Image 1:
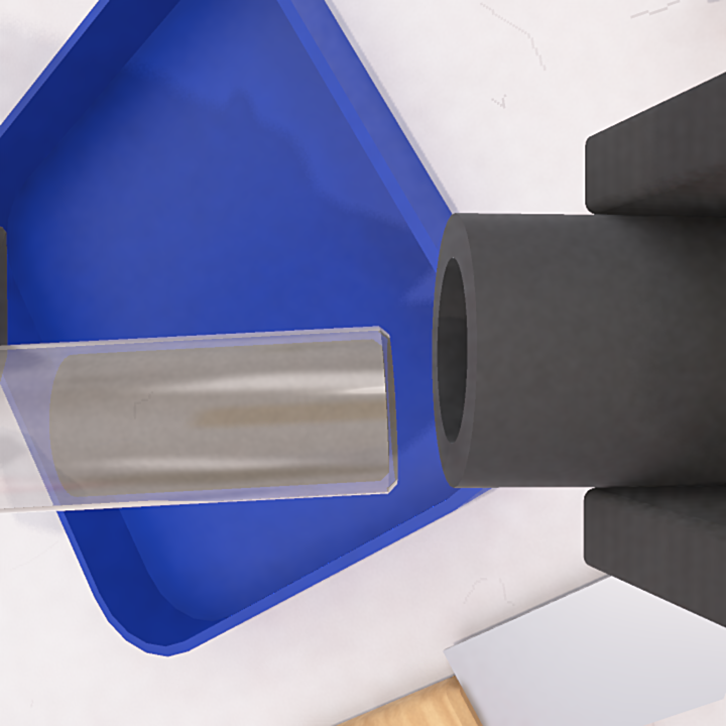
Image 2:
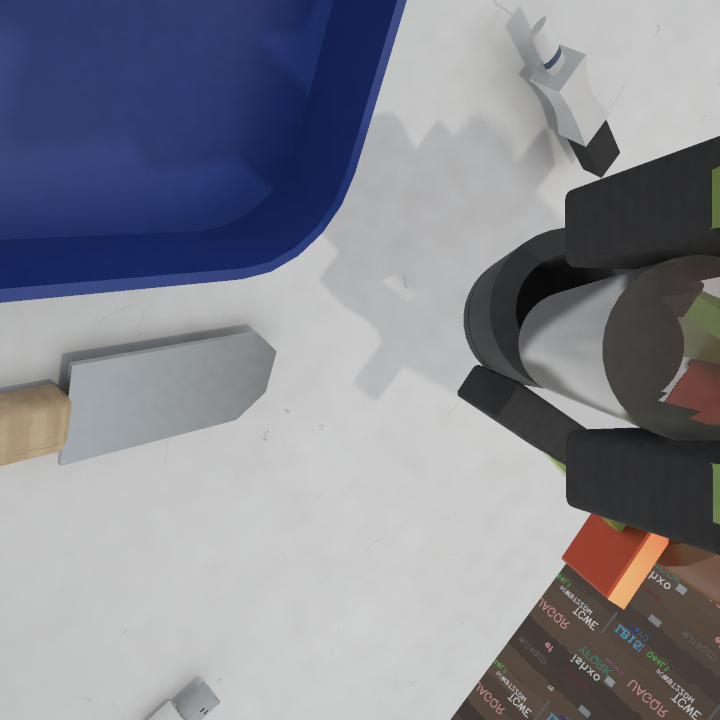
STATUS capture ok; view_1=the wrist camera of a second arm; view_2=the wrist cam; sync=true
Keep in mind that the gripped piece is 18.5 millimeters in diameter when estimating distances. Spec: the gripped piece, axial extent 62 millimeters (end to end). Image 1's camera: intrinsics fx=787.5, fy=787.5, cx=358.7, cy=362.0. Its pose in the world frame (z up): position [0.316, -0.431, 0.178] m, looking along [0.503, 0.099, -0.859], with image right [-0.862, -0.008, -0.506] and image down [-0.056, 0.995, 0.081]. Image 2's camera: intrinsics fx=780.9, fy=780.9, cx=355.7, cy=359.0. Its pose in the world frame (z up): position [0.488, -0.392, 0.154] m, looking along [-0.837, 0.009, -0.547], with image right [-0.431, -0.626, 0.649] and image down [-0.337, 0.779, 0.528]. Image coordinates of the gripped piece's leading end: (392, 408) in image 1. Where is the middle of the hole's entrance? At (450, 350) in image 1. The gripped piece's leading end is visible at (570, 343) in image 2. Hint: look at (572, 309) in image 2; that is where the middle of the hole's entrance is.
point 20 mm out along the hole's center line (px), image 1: (274, 350)
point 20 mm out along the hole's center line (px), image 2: (605, 302)
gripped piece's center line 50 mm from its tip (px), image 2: (658, 347)
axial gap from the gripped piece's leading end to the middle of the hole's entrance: 6.8 mm
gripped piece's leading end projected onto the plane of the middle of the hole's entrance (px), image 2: (560, 344)
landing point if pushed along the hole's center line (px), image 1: (452, 408)

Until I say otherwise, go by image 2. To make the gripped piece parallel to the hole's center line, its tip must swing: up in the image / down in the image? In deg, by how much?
down, 1°

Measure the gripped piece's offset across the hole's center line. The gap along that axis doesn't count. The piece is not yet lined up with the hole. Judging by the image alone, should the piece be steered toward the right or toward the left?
Toward the right

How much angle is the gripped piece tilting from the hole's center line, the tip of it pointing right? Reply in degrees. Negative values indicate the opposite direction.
4

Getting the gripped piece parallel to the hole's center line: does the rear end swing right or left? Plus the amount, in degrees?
right, 4°

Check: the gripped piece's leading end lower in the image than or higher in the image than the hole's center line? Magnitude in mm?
lower, 6.4 mm

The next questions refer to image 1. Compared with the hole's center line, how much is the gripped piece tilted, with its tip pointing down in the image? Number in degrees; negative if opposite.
-3

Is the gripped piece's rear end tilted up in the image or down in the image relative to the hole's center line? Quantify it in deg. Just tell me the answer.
down, 3°

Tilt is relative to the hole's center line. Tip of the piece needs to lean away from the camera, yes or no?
Yes

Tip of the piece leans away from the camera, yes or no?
No
